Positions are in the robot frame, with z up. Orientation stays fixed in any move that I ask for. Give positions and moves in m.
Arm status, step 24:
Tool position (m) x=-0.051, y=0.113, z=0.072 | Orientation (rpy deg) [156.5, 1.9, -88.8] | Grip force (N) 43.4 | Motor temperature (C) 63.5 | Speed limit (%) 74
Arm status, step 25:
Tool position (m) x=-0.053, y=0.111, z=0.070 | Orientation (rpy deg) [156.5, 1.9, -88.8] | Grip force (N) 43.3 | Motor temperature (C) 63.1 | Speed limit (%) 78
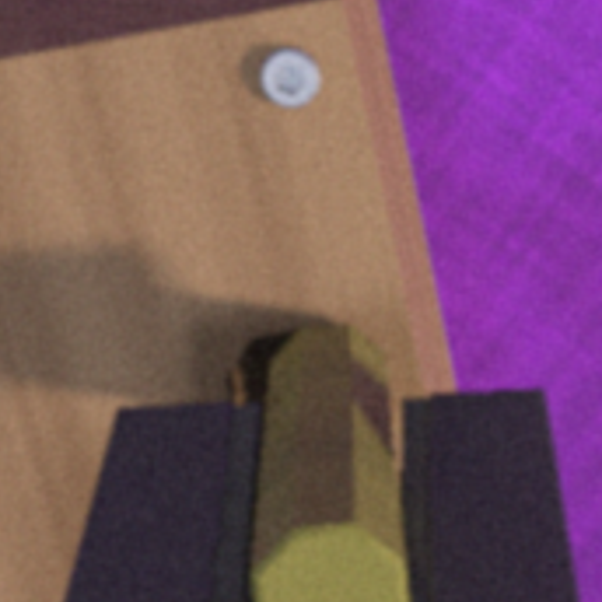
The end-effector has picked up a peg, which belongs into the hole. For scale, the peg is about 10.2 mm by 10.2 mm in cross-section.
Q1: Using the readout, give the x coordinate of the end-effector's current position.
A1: -0.053
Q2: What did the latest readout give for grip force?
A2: 43.3 N
